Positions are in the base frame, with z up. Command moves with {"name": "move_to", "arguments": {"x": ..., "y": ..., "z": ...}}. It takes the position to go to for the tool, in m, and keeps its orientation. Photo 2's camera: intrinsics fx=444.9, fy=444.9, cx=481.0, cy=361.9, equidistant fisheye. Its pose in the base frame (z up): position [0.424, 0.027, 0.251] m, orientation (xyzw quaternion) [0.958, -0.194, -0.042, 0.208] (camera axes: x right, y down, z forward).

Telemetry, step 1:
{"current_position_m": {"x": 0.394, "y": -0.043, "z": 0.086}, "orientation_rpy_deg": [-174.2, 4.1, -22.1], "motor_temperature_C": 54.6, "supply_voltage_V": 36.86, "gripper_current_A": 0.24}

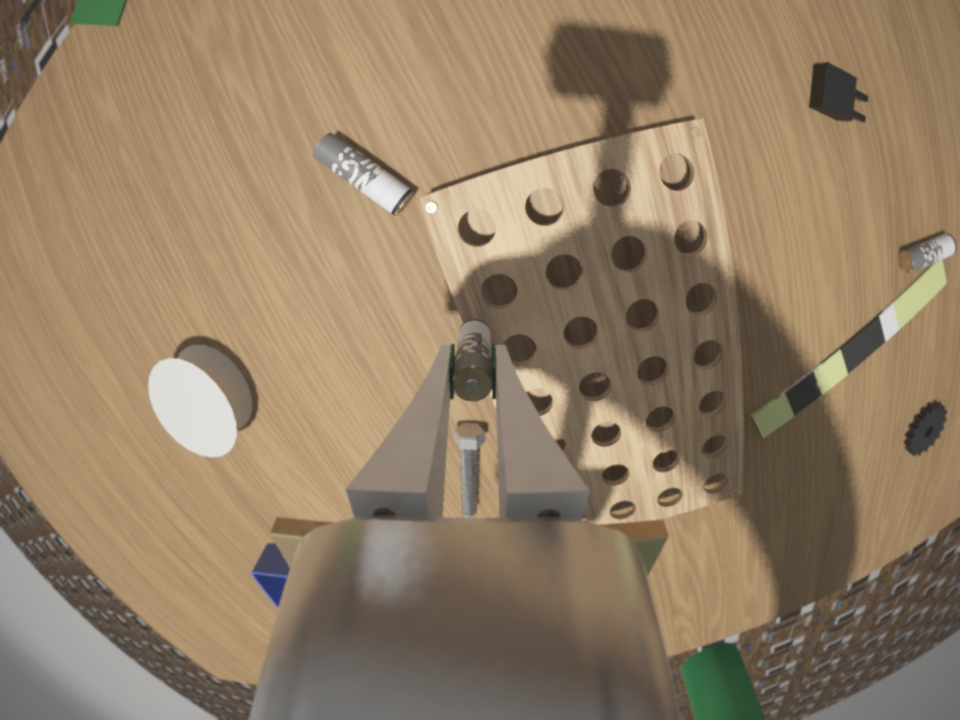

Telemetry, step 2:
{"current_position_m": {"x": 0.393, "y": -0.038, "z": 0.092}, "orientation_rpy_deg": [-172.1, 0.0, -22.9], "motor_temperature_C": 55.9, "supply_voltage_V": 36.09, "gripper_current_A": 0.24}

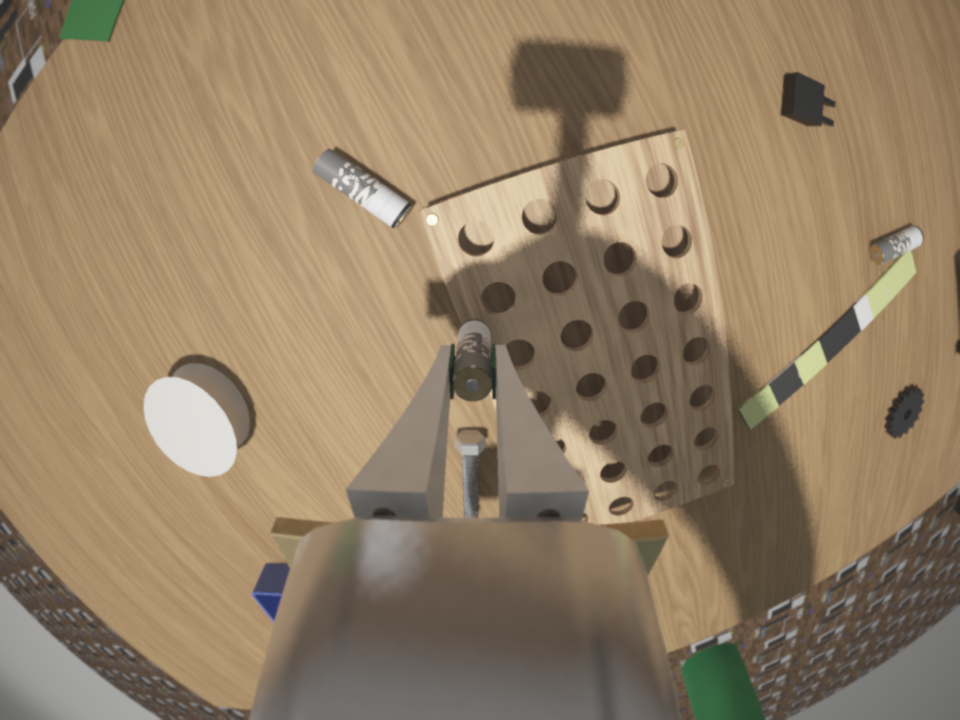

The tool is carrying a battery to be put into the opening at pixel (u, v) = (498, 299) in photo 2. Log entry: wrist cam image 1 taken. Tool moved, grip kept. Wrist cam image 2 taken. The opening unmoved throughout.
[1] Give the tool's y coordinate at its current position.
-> -0.038
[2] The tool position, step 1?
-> {"x": 0.394, "y": -0.043, "z": 0.086}
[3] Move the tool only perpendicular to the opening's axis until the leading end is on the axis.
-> {"name": "move_to", "arguments": {"x": 0.409, "y": -0.029, "z": 0.092}}
